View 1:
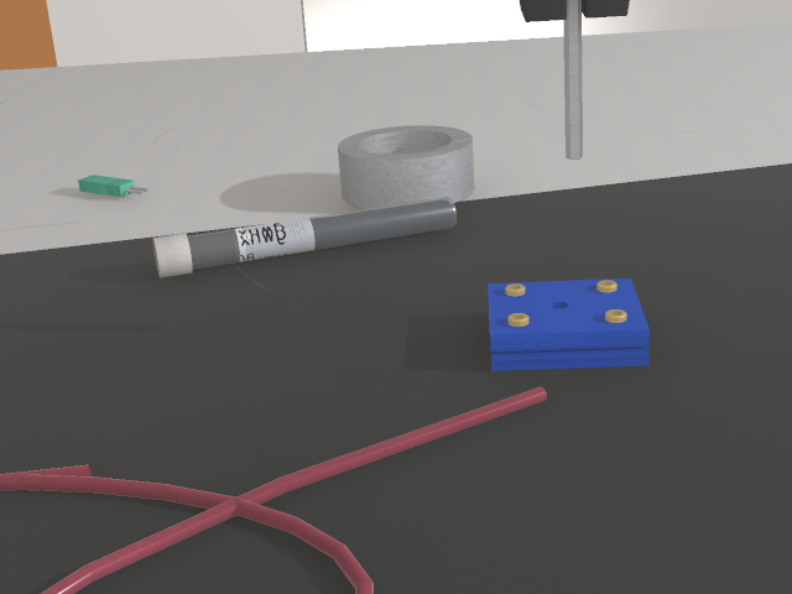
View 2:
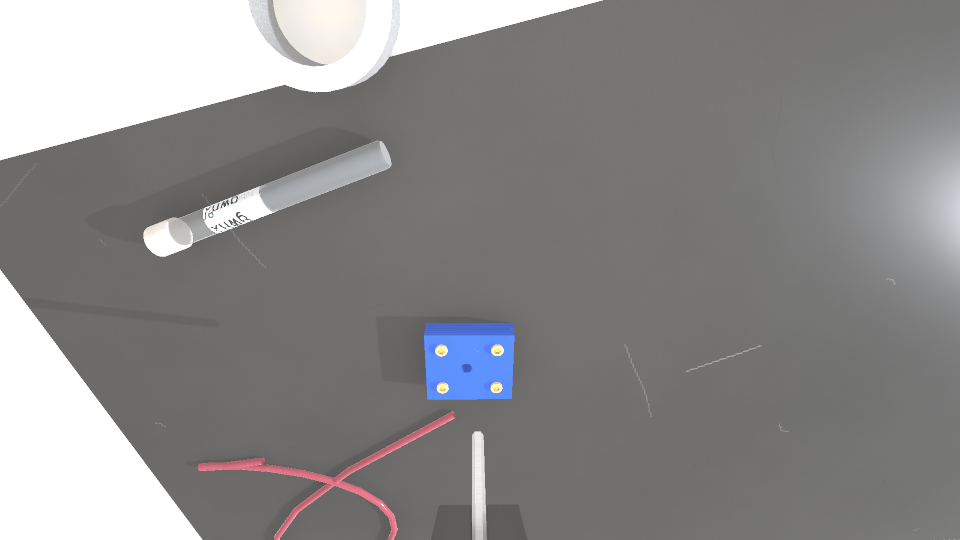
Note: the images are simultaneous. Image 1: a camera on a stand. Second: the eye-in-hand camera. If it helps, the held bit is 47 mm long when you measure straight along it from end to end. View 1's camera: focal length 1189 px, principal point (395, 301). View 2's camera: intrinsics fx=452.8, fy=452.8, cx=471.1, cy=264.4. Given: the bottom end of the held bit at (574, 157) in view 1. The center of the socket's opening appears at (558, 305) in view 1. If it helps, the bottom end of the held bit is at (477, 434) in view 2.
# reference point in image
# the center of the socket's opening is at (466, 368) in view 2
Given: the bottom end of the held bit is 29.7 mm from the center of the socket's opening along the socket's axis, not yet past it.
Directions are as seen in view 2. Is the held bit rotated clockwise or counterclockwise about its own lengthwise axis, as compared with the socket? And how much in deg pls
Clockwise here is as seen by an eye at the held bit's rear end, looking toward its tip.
Hard to tell from this view: probably between 26° clockwise and 4° counterclockwise. A closer look or another angle would help.
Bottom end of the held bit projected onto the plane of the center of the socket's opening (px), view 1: (575, 304)
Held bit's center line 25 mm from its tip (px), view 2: (479, 518)
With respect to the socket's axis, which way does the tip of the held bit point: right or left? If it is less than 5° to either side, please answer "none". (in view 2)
none
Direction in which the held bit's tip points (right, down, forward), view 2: [0.00, -0.43, 0.90]
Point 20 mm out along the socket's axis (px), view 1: (557, 208)
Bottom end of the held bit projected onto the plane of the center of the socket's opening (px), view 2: (476, 367)
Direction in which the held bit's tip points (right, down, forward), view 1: [0.07, 0.92, 0.38]
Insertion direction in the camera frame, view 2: [0.00, -0.42, 0.91]
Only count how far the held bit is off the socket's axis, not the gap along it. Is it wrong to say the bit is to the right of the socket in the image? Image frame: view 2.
No
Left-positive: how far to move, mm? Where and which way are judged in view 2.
3 mm
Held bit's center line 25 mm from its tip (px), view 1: (572, 23)
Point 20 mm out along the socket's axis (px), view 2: (466, 410)
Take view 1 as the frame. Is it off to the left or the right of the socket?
right
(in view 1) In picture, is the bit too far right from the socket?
Yes
